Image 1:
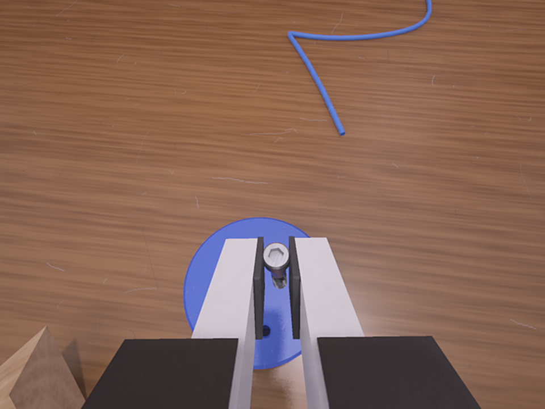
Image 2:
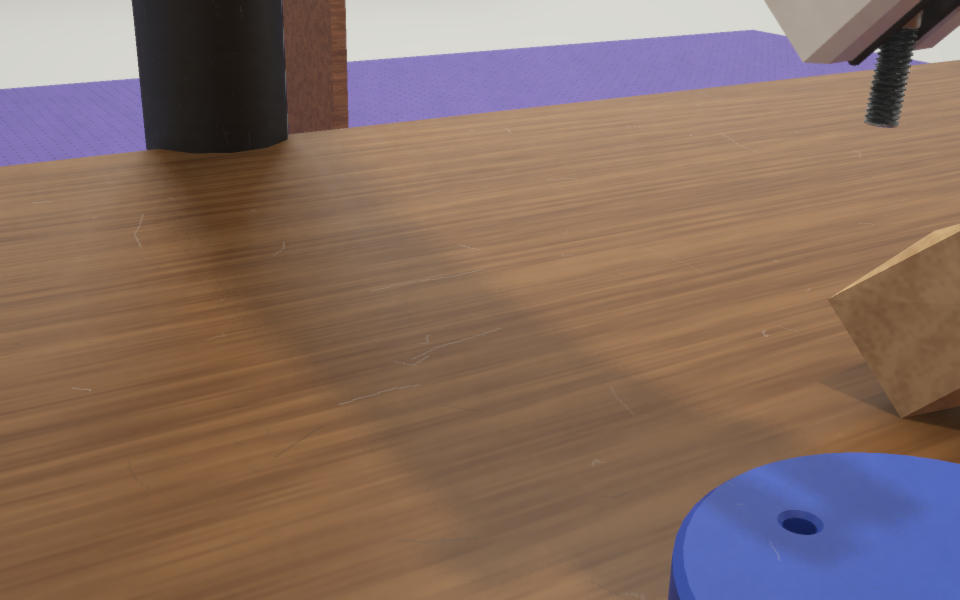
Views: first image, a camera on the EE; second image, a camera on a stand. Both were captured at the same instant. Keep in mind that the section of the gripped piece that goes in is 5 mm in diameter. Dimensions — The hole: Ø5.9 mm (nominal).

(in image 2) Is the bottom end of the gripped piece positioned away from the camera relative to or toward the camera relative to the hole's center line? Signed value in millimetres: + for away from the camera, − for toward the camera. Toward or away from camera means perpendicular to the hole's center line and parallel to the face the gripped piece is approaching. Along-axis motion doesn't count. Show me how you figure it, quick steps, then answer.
Bottom at [880, 124], hole at [800, 522]
Gap along the axis ≈ 73.7 mm
Pushed straight in, it lands at [812, 559]
Its miss has a component of 34.6 px toward the camera
Scale that way ≈ 3.14 px/mm
Offset = 34.6 / 3.14 = 11.0 mm
Answer: -11.0

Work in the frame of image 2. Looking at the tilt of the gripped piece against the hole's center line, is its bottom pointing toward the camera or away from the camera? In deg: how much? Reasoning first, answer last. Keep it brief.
Bottom at [880, 124]
10 mm back along its center line: [895, 53]
If it were straight, that would be at [891, 53]
The difference has a component of 0.3 px away from the camera
At about 1.07 px/mm, that's 0.3 / 1.07 = 0.3 mm
Its top leans asin(0.3 / 10) = 2° that way, so its bottom points toward the camera
Answer: Toward, 2°

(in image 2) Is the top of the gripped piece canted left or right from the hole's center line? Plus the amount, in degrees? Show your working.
Bottom at [880, 124]
10 mm back along its center line: [895, 53]
If it were straight, that would be at [891, 53]
The difference has a component of 3.7 px right
At about 7.62 px/mm, that's 3.7 / 7.62 = 0.5 mm
Its top leans asin(0.5 / 10) = 3° that way, so its bottom points left
Answer: Right, 3°

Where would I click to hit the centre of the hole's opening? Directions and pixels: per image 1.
[265, 330]

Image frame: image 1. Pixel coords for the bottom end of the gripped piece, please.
[280, 282]

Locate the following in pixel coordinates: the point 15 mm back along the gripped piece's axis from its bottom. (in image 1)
[278, 269]

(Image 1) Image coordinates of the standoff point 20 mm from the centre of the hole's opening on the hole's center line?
[263, 326]

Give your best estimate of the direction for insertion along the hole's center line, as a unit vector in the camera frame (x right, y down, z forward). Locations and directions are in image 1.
[0.02, 0.46, 0.89]

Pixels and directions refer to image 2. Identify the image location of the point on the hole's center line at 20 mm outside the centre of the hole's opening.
[815, 421]

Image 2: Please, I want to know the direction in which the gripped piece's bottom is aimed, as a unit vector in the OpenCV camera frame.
[-0.07, 0.93, 0.36]

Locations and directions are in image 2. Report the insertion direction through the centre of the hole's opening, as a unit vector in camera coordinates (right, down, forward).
[-0.02, 0.93, 0.37]

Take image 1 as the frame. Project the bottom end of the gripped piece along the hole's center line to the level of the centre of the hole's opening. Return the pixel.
[279, 314]
